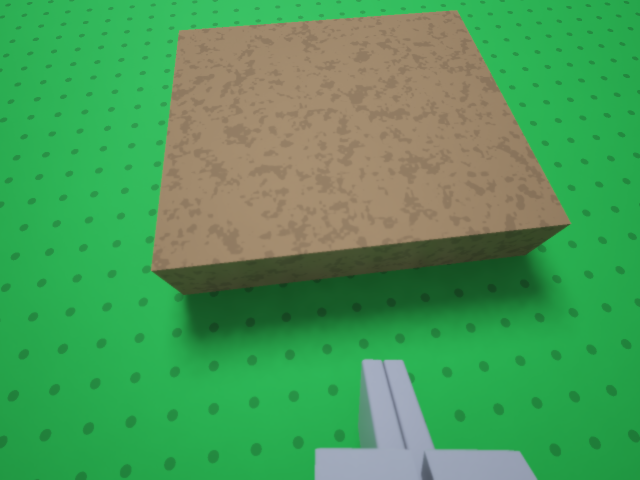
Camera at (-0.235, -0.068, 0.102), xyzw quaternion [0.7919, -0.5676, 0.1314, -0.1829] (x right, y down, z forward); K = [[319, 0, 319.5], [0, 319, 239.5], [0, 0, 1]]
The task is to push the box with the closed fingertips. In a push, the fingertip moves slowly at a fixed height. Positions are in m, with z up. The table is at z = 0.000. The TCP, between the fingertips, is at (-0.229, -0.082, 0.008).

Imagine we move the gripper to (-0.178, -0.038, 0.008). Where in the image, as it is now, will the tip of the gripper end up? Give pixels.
(289, 195)

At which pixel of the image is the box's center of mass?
(338, 133)

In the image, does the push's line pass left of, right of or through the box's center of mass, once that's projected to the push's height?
Left of it

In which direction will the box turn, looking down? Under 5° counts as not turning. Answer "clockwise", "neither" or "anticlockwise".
clockwise

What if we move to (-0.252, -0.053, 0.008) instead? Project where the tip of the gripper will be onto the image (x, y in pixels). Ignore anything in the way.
(241, 447)
